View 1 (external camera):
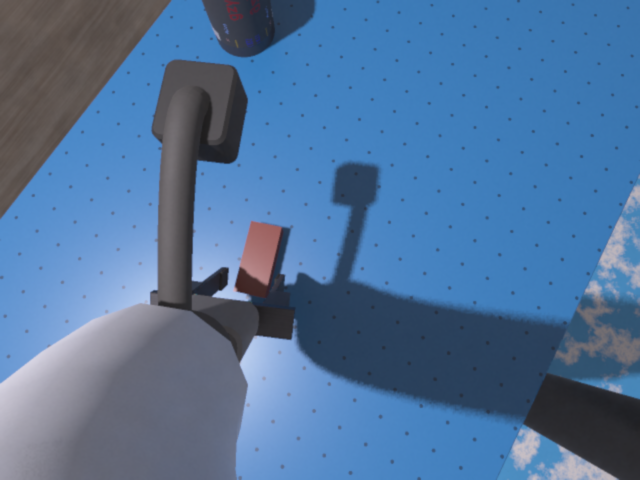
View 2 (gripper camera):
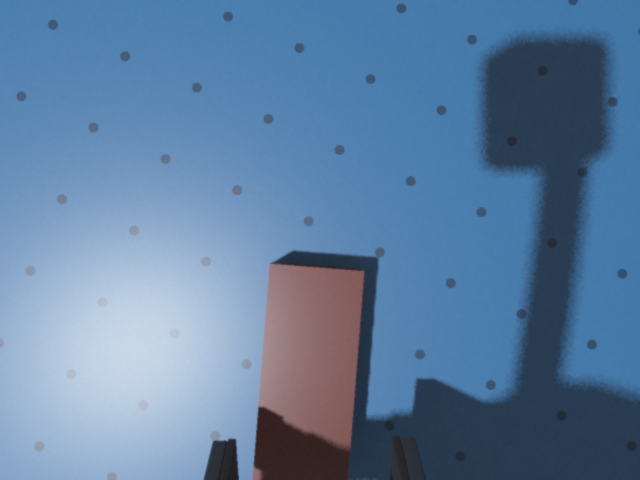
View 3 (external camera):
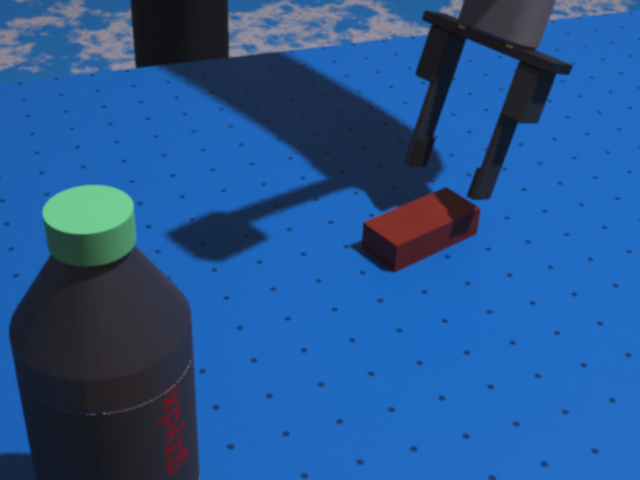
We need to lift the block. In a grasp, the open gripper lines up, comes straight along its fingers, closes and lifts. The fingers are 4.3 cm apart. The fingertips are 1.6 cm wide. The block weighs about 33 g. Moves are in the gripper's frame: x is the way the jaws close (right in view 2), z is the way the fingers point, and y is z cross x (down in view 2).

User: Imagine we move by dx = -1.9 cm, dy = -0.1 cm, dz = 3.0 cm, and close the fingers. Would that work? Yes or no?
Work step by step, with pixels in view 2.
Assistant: Open fingertips: (191, 394) and (320, 392)
Their height above the table: 0.6 cm
Way in: a finger hits the block at (327, 442).
Answer: No

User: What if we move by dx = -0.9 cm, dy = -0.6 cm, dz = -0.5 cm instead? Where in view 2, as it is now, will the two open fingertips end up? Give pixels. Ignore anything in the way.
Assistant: (200, 456) and (360, 454)

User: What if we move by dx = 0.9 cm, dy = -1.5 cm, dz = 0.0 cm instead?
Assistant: (268, 414) and (426, 412)

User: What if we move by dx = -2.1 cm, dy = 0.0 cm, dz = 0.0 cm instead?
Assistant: (162, 461) and (315, 459)
